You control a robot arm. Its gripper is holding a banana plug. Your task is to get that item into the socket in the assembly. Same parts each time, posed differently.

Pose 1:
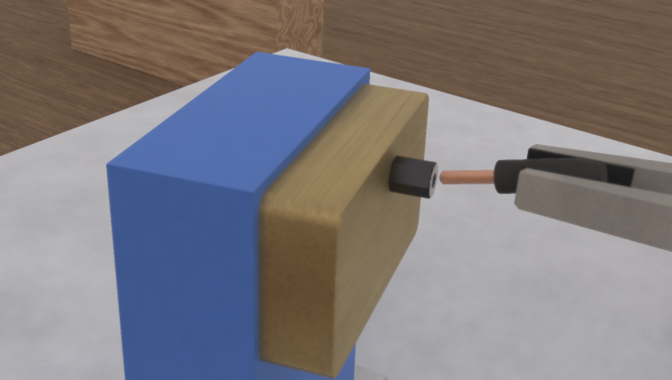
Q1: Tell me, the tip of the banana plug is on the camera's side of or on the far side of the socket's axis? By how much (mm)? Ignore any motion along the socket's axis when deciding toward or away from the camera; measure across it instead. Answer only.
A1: Far side, 3 mm
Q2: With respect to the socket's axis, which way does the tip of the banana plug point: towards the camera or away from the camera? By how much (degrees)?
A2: Away, 15.6°
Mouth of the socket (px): (433, 180)

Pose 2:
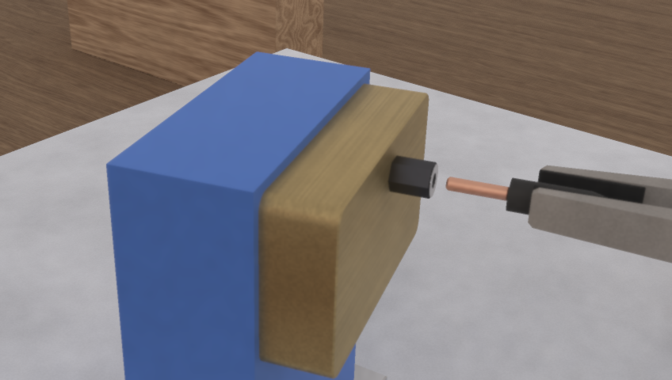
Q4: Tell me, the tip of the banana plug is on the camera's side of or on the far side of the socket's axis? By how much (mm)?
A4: 0 mm
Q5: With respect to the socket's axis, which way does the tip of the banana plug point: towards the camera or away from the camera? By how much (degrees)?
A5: Towards, 0.1°
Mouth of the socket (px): (433, 180)

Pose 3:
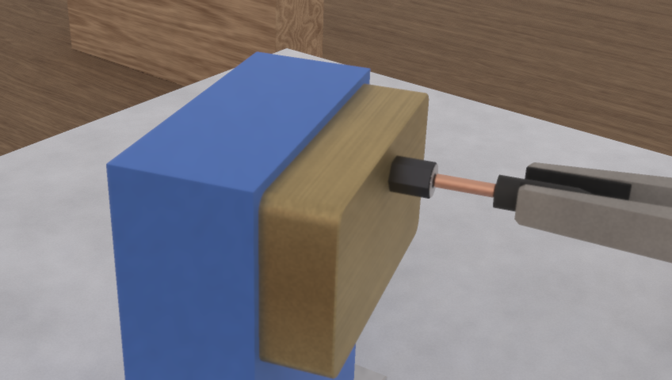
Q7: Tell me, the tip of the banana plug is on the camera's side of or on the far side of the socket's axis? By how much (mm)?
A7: 0 mm
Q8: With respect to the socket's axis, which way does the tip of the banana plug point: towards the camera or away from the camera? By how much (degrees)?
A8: Towards, 0.1°
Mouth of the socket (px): (433, 180)

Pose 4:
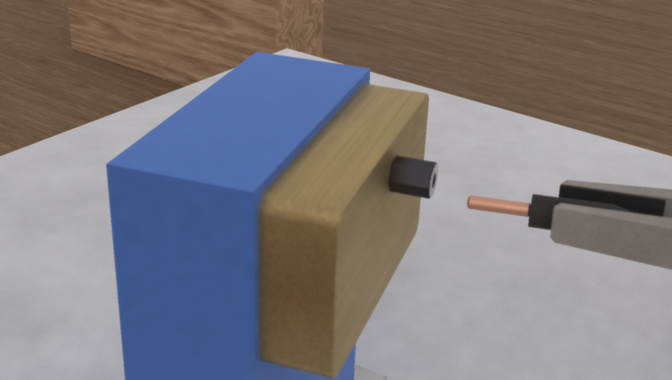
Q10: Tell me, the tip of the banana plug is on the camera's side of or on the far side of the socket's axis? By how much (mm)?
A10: Far side, 5 mm
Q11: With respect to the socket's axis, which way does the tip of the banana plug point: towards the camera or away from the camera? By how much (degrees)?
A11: Towards, 1.1°
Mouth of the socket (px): (433, 180)
